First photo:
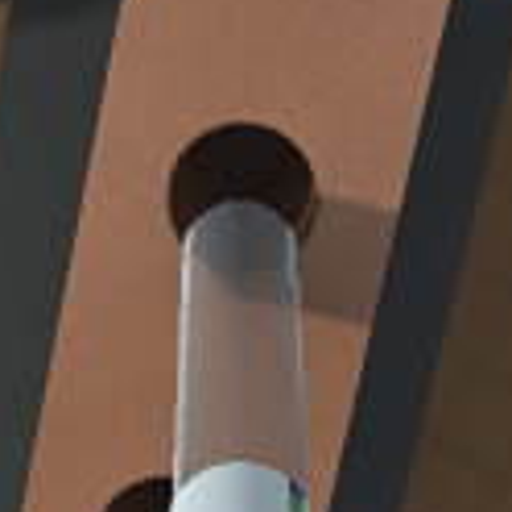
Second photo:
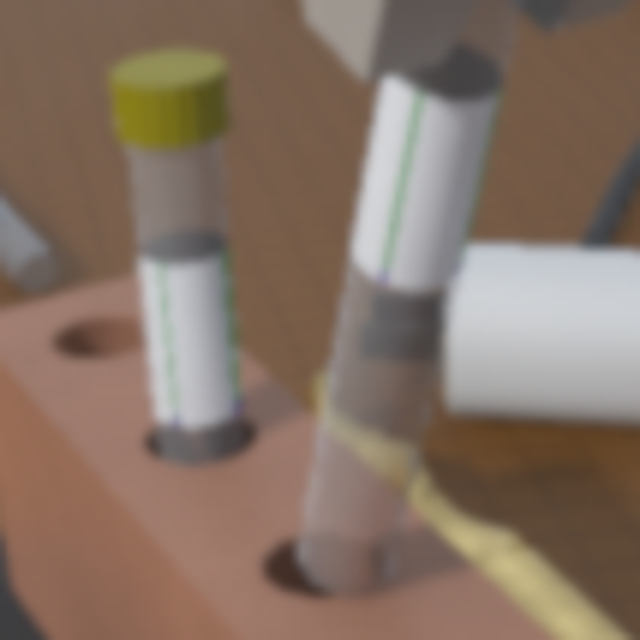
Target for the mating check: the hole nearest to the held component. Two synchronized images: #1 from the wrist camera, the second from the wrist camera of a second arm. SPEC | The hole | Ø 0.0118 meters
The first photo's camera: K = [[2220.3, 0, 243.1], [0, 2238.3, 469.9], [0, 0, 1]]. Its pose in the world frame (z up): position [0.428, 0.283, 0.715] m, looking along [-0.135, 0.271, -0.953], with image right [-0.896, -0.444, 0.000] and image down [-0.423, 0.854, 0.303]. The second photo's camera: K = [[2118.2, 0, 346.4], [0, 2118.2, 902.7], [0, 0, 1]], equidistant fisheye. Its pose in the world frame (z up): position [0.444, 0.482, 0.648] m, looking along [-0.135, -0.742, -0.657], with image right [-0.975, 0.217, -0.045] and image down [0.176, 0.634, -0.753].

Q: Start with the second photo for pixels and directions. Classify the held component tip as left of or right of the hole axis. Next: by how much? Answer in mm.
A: right, 1.9 mm
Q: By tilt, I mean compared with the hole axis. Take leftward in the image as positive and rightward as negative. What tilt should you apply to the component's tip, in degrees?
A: -10°
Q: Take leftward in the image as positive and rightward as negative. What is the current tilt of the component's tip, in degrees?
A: 10°
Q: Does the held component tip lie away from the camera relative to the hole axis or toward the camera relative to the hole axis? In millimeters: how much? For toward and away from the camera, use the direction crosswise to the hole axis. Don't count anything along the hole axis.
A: toward, 3.0 mm
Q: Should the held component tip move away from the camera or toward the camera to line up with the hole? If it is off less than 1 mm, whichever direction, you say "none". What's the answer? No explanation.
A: away
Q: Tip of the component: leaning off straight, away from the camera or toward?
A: Away
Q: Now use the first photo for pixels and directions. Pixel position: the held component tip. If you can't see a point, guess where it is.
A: (240, 246)
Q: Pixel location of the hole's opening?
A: (243, 198)
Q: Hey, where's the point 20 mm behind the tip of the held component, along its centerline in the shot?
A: (240, 383)
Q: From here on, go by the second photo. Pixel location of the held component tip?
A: (345, 565)
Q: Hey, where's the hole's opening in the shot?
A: (324, 562)
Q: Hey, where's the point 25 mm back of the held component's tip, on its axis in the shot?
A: (386, 363)
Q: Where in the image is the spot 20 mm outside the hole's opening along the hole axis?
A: (313, 375)
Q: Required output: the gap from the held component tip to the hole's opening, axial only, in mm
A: 1.3 mm
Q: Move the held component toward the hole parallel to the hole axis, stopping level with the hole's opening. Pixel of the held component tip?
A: (345, 577)
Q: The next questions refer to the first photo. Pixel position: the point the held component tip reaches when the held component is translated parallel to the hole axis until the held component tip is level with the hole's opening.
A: (240, 243)
